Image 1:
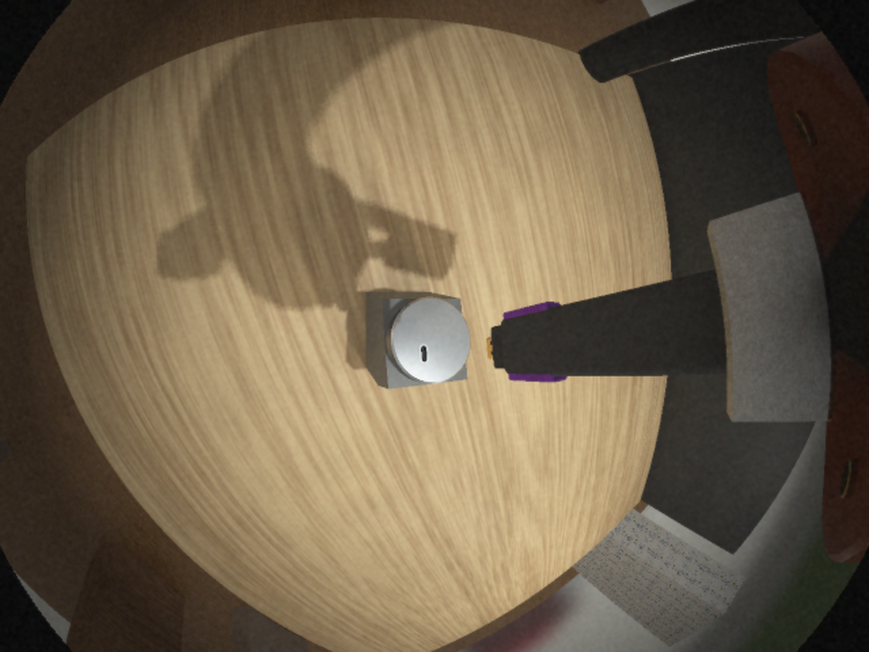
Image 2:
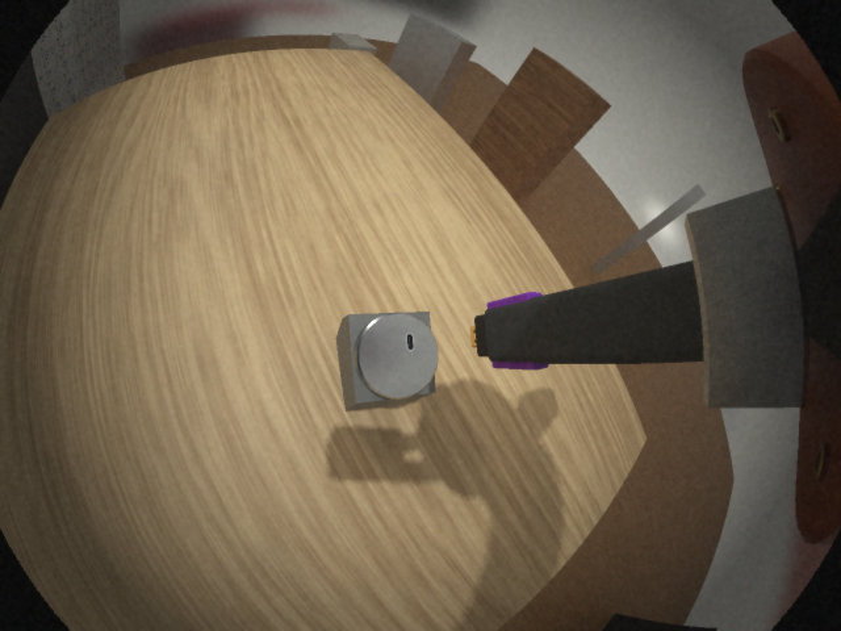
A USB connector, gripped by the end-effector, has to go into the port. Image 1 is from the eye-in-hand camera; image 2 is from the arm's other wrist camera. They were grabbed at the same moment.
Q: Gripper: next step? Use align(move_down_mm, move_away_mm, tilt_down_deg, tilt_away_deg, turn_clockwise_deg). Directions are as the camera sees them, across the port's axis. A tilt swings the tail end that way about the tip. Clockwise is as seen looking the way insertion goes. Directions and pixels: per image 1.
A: align(0.1, -0.1, 0, 0, 0)
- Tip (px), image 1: (489, 348)
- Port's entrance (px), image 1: (424, 353)
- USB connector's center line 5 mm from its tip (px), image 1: (497, 347)
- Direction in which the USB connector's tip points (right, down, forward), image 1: [-0.40, 0.11, 0.91]
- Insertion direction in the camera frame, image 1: [-0.41, 0.11, 0.91]
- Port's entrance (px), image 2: (410, 342)
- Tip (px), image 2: (472, 336)
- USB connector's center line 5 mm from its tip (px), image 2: (480, 336)
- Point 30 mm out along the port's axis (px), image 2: (433, 340)
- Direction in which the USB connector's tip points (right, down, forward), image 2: [-0.41, 0.11, 0.90]
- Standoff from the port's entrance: 64.2 mm
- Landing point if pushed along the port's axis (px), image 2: (410, 342)
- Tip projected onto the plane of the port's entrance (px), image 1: (424, 353)
